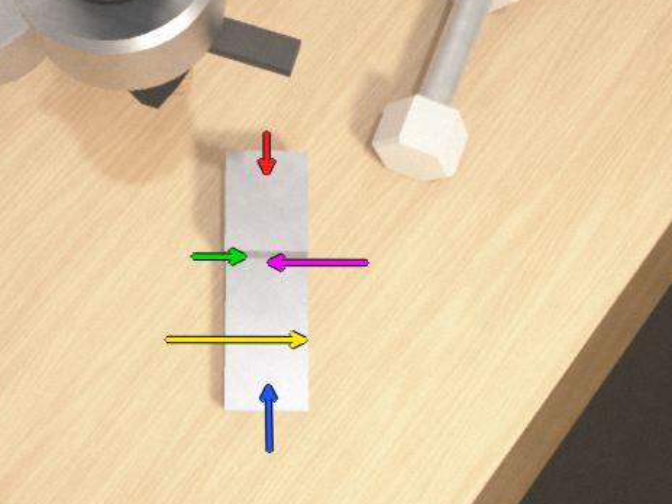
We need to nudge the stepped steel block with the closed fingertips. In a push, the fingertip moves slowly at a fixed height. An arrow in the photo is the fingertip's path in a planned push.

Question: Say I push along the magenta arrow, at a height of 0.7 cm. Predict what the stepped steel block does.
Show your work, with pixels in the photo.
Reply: The push goes from [366, 262] to [270, 262].
In the photo, it goes mostly left.
The center of mass is at [266, 260].
The push's line passes through the center of mass.
Pushing left, through the center of mass, slides it with almost no turn.
Answer: It slides along with almost no turn.
